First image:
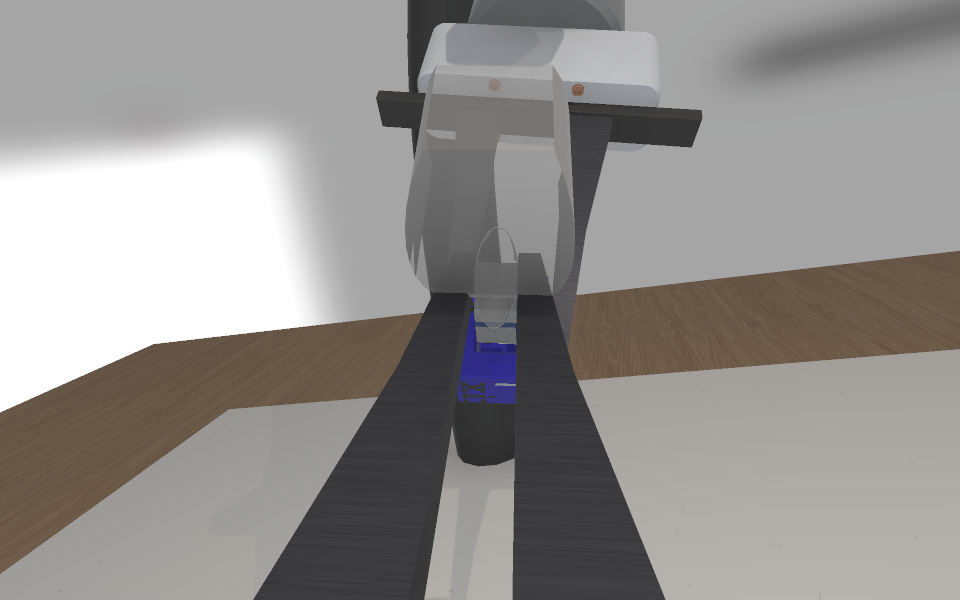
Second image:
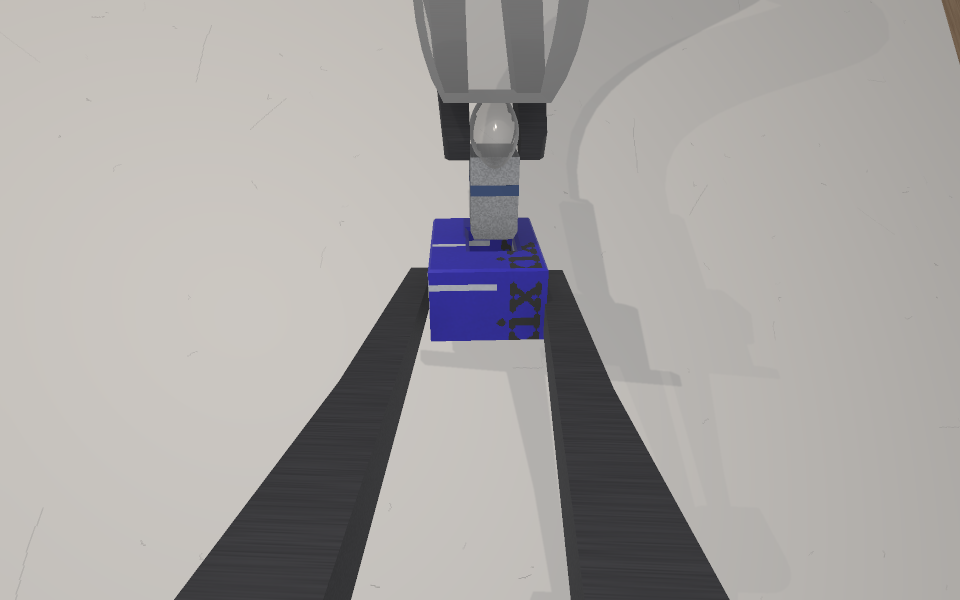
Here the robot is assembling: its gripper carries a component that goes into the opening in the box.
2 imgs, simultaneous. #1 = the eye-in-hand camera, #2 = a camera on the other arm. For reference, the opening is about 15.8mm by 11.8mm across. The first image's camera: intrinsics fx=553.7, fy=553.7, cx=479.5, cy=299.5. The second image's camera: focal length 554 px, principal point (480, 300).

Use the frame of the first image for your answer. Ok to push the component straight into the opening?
Yes. It's lined up and straight, so push it straight in.
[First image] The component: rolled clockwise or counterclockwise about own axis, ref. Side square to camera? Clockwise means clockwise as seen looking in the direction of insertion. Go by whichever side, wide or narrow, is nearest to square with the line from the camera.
clockwise
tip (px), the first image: (497, 323)
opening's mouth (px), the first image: (497, 327)
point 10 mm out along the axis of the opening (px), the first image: (497, 309)
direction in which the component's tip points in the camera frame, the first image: [0.04, 0.55, 0.84]
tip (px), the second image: (492, 230)
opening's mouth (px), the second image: (492, 238)
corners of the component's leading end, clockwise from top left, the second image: (472, 222), (508, 221), (512, 239), (474, 239)
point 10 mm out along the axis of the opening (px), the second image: (492, 200)
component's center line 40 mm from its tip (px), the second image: (494, 59)
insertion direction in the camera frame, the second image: [0.00, 0.89, 0.46]
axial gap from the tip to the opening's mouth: 2.1 mm
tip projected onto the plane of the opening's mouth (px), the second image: (492, 238)
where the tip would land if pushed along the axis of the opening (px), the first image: (497, 327)
